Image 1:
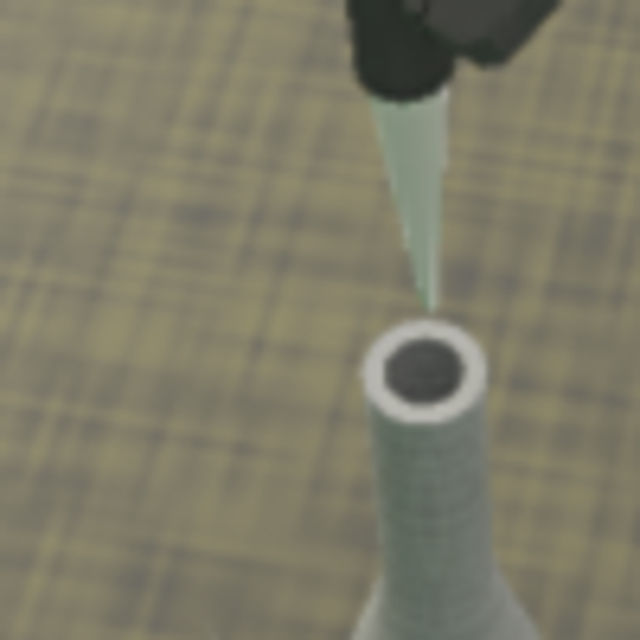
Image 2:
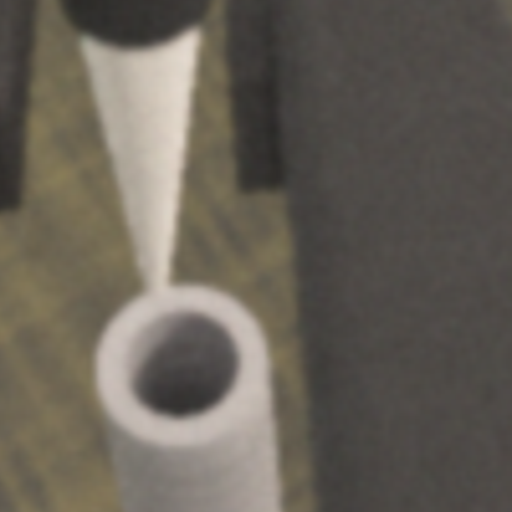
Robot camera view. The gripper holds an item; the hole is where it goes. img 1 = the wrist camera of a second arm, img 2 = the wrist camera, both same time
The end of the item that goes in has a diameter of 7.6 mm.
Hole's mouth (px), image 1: [424, 371]
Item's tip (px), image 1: [429, 304]
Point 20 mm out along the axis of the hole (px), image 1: [416, 255]
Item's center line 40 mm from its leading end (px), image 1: [401, 28]
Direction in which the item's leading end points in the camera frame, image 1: [0.05, 0.65, 0.76]
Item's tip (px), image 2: [155, 284]
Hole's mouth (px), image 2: [181, 363]
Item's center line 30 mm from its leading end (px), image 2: [139, 34]
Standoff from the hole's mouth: 12.3 mm
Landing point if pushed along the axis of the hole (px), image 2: [168, 369]
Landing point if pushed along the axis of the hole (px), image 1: [434, 374]

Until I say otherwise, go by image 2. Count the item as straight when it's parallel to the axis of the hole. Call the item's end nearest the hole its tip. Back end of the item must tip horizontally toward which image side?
Left

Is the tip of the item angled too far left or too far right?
Too far left

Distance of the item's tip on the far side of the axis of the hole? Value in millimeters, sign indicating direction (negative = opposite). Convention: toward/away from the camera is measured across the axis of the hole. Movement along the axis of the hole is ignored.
-0.3

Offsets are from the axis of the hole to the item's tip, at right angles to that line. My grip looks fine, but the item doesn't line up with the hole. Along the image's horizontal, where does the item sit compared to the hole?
To the left of it.

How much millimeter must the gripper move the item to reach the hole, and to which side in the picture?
1.0 mm to the right

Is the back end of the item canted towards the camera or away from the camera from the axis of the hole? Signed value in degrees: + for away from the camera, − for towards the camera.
-1

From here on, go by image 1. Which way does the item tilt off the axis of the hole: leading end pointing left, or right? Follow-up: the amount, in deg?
Right, 1 deg

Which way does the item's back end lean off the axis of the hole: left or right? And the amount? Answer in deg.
Left, 1 deg
